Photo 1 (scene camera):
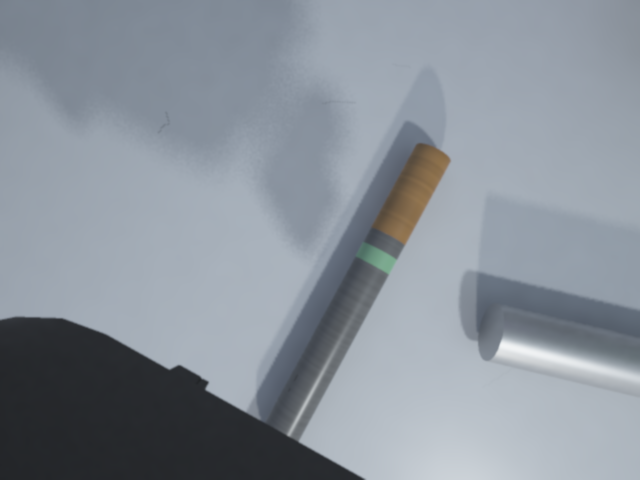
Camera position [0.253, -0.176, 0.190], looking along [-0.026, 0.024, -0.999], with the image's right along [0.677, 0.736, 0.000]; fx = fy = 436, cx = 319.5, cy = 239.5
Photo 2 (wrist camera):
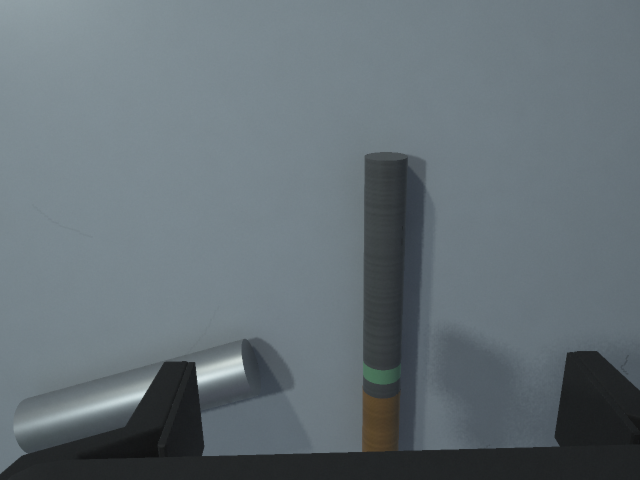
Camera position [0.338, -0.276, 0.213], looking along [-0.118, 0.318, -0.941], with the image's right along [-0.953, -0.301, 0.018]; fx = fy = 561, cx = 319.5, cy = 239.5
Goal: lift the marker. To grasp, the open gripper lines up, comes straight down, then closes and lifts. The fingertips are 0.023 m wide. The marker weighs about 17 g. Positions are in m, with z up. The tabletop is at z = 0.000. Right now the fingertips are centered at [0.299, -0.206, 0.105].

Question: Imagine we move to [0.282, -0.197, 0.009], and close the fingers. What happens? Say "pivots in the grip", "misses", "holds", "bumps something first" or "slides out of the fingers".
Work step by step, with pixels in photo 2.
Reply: Open fingertips: [281, 285] and [487, 280]
Their height above the table: 0.009 m
Way in: clear.
The fingers overlap it by 0.008 m from their tips.
Width at the pads: 0.015 m
Once gripped, the pads press on it about 5° from head-on.
Weight: about 17 g
Center of mass: [382, 325], 0.019 m horizontally from the middle of where it's gripped
The pads can hold that.
Answer: holds
